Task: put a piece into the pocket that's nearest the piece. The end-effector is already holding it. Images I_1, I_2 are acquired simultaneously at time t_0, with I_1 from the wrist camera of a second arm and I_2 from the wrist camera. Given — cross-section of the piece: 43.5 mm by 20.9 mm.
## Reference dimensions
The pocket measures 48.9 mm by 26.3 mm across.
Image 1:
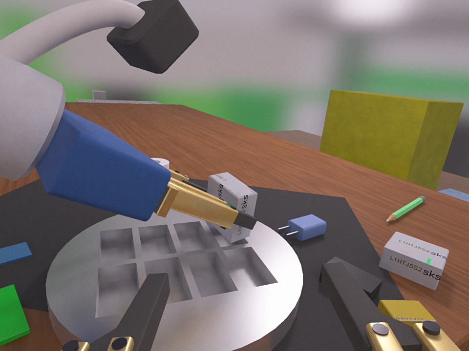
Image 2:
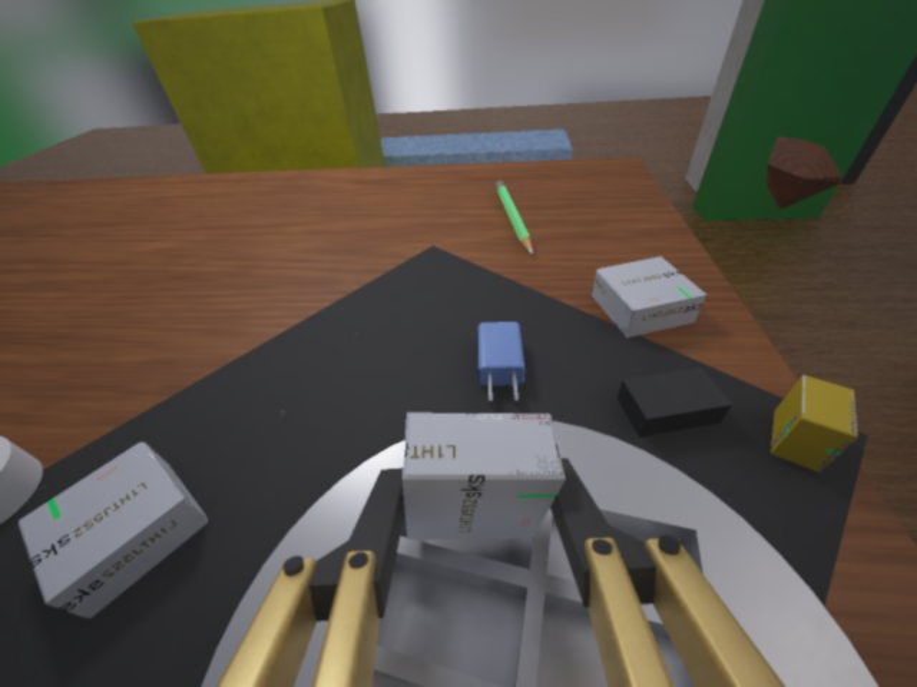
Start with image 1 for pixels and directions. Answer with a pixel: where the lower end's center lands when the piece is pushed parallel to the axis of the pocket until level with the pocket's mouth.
(225, 231)
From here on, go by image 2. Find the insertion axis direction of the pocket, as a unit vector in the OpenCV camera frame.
[0.06, 0.73, 0.69]
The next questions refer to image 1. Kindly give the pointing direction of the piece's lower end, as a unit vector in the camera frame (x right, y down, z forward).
[-0.13, 0.89, 0.44]
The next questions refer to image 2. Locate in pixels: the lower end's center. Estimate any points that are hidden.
(469, 509)
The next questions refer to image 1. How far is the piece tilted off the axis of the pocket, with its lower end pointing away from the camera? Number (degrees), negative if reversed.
+7
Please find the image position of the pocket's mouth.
(225, 231)
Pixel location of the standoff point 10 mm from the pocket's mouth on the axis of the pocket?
(226, 221)
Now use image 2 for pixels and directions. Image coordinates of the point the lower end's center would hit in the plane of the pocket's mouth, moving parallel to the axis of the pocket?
(469, 515)
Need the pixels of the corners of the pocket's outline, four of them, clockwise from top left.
(418, 469), (539, 495), (530, 569), (394, 534)
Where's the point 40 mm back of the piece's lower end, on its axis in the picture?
(480, 454)
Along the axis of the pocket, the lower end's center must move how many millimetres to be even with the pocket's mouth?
5 mm
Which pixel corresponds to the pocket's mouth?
(468, 514)
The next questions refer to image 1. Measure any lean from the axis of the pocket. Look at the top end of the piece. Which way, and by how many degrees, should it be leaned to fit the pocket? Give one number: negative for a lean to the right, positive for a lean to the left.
+3°
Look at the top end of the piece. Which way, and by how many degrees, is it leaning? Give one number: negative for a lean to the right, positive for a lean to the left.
-3°
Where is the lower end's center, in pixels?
(226, 227)
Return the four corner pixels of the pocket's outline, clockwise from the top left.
(204, 220), (229, 218), (248, 243), (220, 247)
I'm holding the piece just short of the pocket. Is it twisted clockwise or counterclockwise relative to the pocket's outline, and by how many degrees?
Counterclockwise, 17 degrees.
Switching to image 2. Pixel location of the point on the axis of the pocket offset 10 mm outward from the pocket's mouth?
(467, 502)
